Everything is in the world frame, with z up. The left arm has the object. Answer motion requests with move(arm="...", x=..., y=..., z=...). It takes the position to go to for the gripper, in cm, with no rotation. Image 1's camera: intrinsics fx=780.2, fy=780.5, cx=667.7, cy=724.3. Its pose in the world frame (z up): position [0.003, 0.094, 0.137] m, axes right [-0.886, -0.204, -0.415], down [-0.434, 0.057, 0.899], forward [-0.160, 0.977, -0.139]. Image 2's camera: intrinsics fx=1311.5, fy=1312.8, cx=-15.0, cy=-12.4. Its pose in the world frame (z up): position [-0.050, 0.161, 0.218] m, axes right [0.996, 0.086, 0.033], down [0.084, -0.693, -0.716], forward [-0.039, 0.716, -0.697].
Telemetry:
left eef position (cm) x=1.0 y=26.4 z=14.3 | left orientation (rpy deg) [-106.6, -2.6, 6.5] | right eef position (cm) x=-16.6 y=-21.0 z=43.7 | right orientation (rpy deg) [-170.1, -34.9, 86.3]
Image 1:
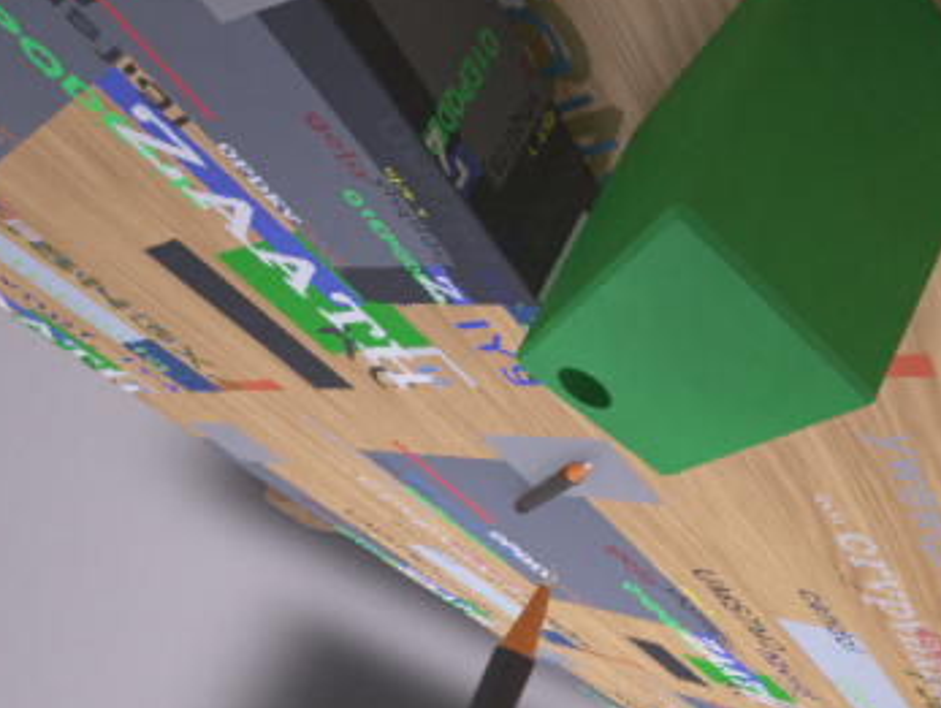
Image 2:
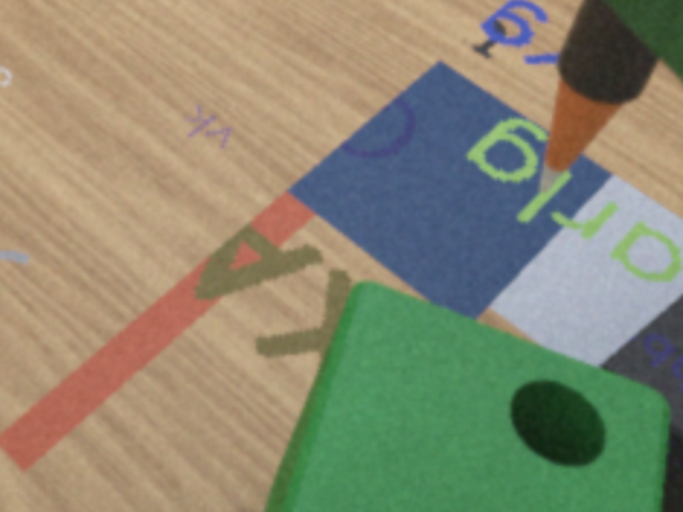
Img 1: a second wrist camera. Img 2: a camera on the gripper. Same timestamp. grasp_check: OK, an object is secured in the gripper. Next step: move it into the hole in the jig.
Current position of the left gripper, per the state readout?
x=1.0 y=26.4 z=14.3
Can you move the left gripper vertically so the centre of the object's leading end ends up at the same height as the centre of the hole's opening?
move(arm="left", x=1.0, y=26.4, z=11.0)
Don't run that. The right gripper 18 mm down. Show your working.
Now at x=-16.6 y=-21.0 z=43.7
Move by x=0.0 y=0.0 z=-1.8
x: -16.6 + 0.0 = -16.6
y: -21.0 + 0.0 = -21.0
z: 43.7 - 1.8 = 41.9
Answer: move(arm="right", x=-16.6, y=-21.0, z=41.9)
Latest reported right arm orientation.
[-170.1, -34.9, 86.3]
